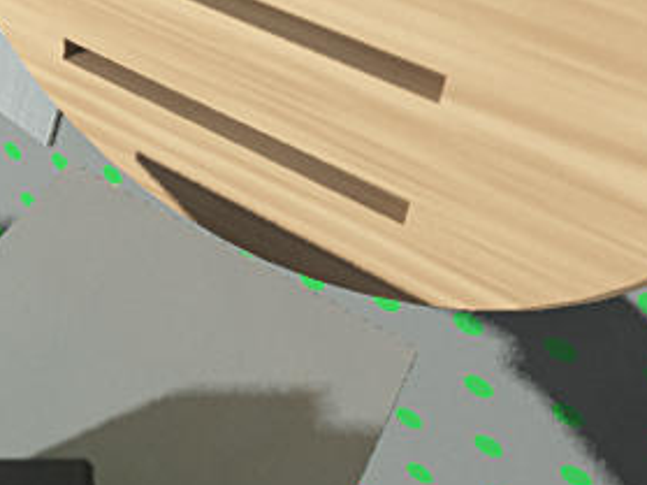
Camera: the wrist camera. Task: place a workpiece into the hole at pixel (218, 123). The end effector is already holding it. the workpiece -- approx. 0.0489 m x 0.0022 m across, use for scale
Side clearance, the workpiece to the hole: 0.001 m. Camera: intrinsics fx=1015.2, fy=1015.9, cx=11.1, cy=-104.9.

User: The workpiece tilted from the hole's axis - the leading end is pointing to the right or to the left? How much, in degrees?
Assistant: left, 1°
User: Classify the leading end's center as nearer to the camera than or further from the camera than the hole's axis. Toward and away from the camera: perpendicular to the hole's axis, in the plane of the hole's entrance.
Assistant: further
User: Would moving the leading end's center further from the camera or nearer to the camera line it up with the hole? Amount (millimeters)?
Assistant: nearer, 8 mm
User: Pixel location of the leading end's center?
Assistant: [227, 250]
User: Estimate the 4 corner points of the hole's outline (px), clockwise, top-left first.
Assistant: [63, 37], [410, 201], [403, 225], [63, 59]
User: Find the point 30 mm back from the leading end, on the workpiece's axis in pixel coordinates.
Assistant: [103, 431]
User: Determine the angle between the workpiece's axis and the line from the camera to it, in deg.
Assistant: 52°
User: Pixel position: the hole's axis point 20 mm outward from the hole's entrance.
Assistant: [140, 216]
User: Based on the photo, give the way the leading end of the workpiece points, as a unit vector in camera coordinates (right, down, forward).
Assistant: [0.60, -0.42, 0.68]
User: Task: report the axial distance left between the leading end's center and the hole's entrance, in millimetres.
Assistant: 10 mm
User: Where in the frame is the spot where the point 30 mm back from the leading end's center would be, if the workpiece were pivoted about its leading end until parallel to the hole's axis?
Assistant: [100, 429]
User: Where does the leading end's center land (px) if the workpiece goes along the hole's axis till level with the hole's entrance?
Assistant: [260, 205]
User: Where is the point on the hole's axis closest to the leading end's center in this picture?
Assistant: [183, 165]
